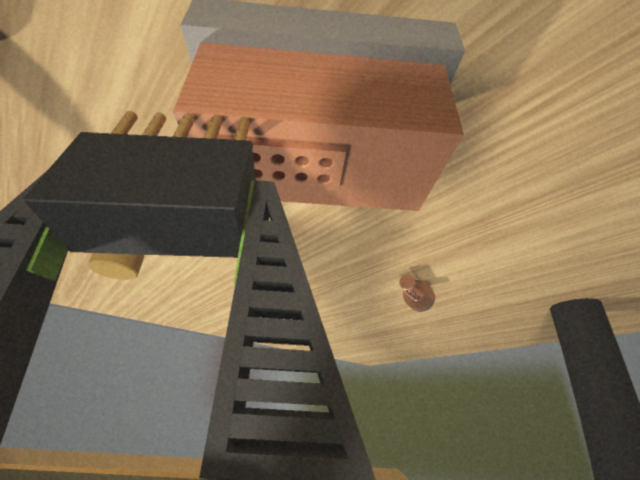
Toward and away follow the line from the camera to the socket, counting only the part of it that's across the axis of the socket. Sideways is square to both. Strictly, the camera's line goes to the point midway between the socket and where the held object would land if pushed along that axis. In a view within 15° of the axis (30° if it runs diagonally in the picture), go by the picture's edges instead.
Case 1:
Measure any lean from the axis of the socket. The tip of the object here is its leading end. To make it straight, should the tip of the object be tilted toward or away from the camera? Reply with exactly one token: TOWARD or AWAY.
TOWARD

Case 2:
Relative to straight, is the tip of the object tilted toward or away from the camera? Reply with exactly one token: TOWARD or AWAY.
AWAY

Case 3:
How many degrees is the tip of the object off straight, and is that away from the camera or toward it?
10°, away from the camera

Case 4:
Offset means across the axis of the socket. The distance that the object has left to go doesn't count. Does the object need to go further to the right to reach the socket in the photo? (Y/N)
Y

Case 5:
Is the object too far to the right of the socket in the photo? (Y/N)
N

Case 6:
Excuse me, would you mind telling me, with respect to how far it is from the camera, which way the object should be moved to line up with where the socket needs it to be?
Farther from the camera

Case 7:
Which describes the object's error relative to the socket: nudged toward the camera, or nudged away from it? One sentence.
It's nudged toward the camera.

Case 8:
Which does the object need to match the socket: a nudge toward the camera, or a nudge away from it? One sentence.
It needs a nudge away from the camera.
